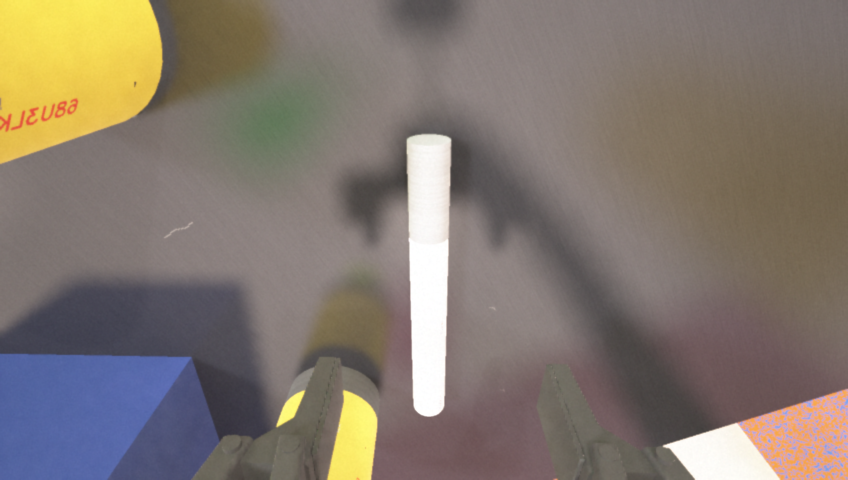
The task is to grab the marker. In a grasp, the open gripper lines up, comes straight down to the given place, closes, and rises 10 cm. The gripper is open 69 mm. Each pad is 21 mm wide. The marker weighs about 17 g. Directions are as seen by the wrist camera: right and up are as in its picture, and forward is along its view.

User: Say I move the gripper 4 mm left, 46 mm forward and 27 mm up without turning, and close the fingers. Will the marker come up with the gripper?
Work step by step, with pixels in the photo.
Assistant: Open fingertips: (352, 286) and (503, 290)
Their height above the table: 3 mm
Way in: clear.
The fingers overlap it by 13 mm from their tips.
Width at the pads: 16 mm
Once gripped, the pads press on it head-on.
Weight: about 17 g
Center of mass: (428, 294), 0 mm horizontally from the middle of where it's gripped
The pads can hold that.
Answer: Yes

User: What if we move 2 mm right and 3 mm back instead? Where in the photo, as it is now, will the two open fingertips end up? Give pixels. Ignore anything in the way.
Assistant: (347, 382) and (550, 388)

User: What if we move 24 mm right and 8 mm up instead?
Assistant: (411, 355) and (608, 361)
